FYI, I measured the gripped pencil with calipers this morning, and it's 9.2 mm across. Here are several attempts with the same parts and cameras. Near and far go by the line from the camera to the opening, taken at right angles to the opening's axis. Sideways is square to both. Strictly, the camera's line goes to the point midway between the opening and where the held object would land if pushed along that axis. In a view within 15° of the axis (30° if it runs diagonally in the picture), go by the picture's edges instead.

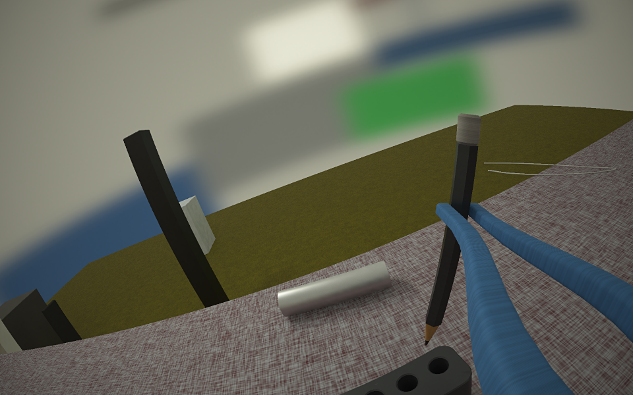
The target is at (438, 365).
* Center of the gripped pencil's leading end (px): (425, 344)
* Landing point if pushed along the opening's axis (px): (429, 367)
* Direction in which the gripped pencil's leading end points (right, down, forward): [0.00, 0.95, 0.32]

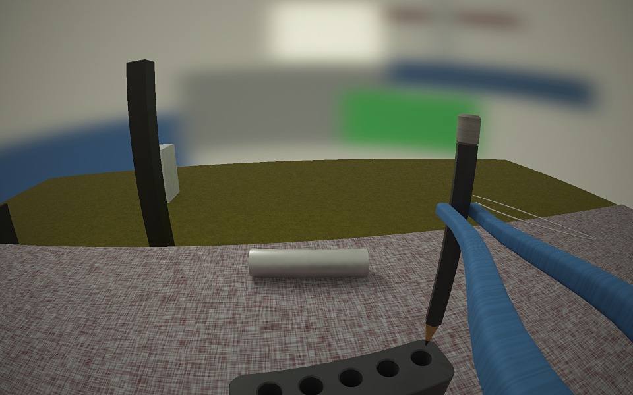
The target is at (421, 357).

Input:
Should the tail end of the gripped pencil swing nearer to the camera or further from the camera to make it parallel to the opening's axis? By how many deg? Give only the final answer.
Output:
0°
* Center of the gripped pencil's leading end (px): (425, 344)
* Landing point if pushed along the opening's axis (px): (421, 357)
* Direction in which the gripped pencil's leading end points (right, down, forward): [0.00, 0.95, 0.32]

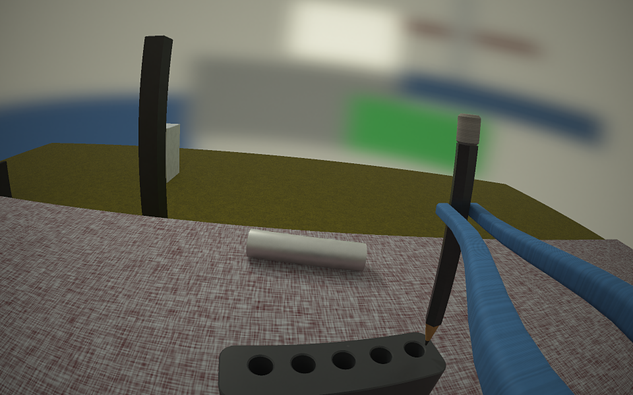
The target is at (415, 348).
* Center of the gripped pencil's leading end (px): (425, 344)
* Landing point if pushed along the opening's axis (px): (421, 353)
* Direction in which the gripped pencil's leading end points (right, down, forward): [0.00, 0.95, 0.32]

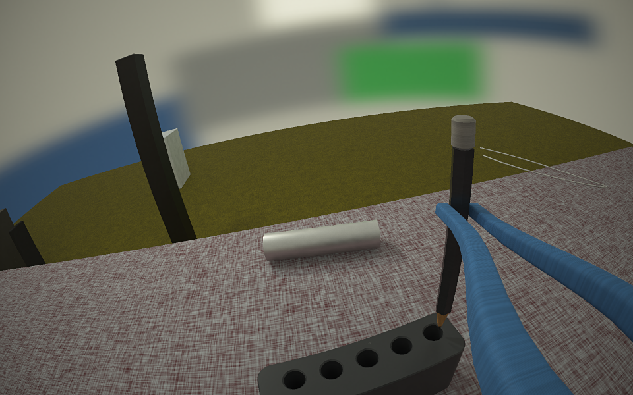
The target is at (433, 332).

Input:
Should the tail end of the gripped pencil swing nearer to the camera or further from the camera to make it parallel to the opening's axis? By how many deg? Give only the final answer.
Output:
0°
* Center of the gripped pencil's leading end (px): (438, 329)
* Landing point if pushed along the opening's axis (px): (437, 335)
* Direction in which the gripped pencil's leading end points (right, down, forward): [0.14, 0.89, 0.44]

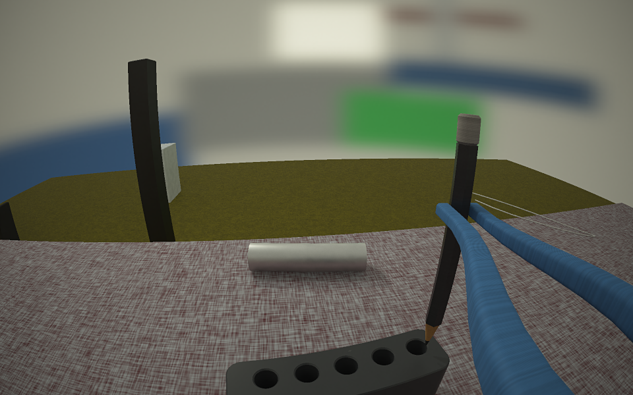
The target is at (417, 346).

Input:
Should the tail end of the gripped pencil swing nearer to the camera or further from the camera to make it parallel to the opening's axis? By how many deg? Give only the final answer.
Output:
0°
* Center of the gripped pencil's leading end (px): (425, 344)
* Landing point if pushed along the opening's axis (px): (423, 353)
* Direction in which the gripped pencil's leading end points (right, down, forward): [0.00, 0.95, 0.32]

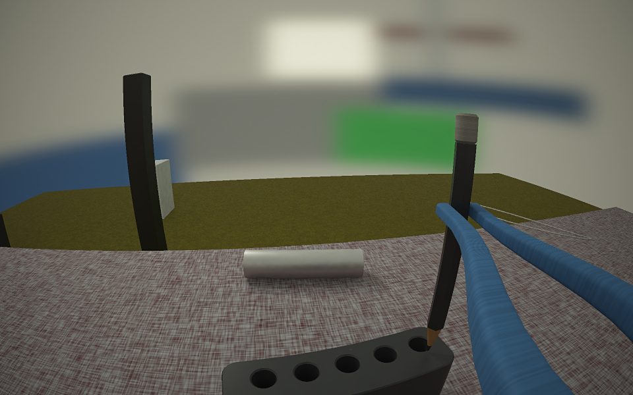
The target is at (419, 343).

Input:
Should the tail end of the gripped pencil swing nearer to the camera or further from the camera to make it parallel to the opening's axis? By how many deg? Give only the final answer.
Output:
0°
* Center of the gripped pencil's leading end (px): (427, 350)
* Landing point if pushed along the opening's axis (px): (427, 352)
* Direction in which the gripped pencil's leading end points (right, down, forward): [0.00, 0.96, 0.27]

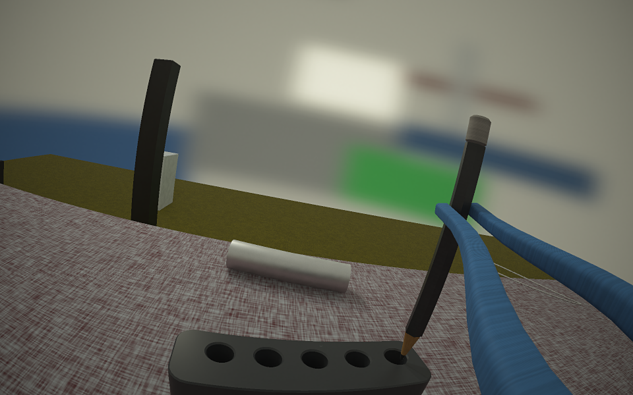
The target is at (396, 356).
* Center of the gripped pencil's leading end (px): (400, 360)
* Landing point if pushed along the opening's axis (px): (400, 360)
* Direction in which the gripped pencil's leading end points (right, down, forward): [-0.23, 0.96, 0.17]

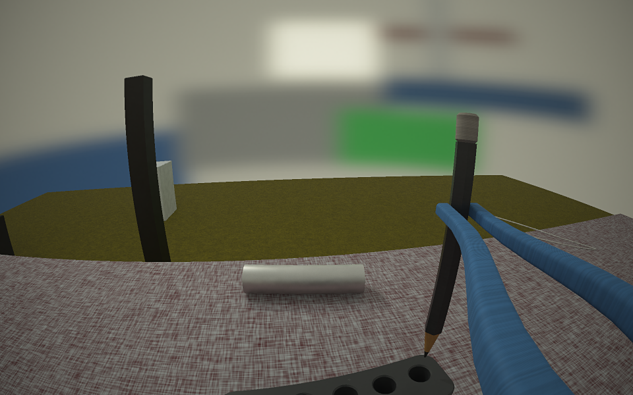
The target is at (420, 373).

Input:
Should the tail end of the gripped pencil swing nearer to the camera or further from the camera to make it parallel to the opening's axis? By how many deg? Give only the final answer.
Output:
4° nearer
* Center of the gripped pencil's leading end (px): (424, 356)
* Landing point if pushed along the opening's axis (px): (419, 373)
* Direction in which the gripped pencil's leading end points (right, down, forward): [-0.04, 0.98, 0.21]
